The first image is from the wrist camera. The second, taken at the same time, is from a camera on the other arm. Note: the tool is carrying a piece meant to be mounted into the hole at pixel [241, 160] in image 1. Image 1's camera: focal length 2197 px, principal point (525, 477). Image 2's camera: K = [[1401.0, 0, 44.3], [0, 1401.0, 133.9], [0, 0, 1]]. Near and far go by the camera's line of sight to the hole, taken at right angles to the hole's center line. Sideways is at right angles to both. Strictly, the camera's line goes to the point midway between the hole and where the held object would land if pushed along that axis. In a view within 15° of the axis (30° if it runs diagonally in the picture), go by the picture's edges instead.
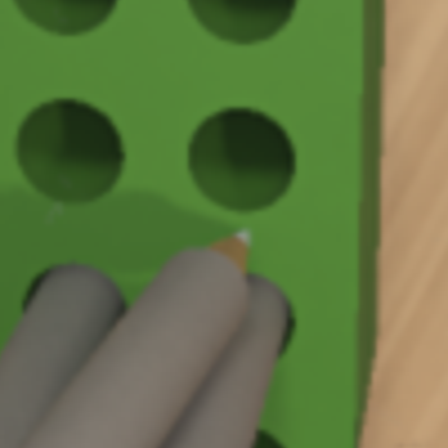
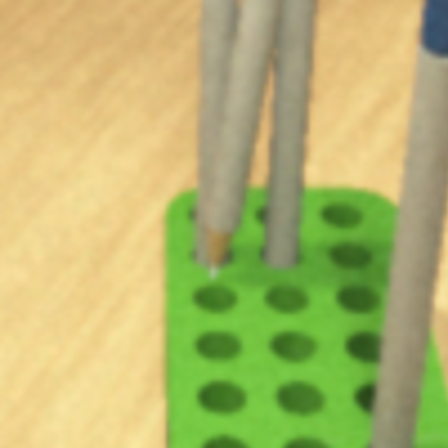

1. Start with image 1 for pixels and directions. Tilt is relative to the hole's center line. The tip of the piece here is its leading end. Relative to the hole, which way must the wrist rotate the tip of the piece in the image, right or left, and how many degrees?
Left, 6.0 degrees
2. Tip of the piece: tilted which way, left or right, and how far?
6.0° to the right
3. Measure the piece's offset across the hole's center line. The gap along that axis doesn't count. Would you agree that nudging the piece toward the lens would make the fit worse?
No
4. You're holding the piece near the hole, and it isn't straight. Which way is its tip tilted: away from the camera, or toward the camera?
toward
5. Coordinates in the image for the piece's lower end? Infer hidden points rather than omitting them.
(245, 234)
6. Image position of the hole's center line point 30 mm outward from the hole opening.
(192, 281)
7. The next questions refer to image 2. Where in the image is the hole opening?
(215, 298)
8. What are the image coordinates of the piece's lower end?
(212, 277)
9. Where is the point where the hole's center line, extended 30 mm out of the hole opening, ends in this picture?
(219, 175)
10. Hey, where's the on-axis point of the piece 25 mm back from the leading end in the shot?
(230, 177)
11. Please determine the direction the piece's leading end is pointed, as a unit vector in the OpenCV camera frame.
[-0.08, 0.84, 0.53]
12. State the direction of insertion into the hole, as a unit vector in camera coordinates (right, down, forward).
[0.04, 0.84, 0.54]
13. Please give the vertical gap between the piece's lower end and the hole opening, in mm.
0.2
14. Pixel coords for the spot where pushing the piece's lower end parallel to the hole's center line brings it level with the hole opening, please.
(212, 278)
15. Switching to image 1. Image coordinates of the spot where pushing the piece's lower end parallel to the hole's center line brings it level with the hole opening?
(245, 234)
